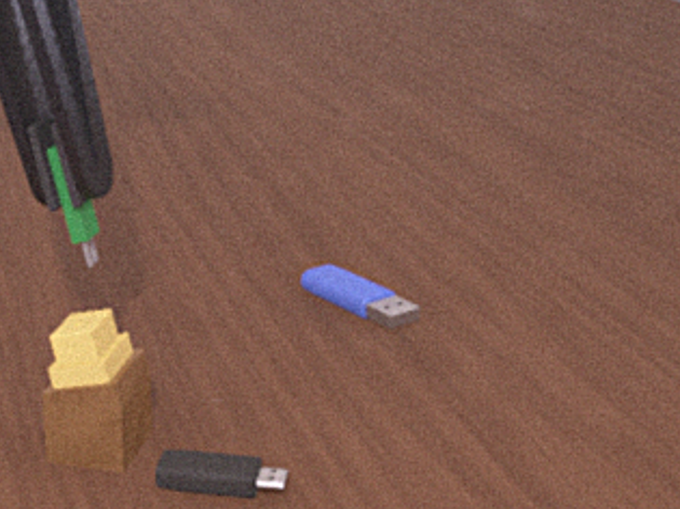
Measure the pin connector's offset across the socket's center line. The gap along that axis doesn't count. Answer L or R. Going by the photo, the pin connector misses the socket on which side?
R
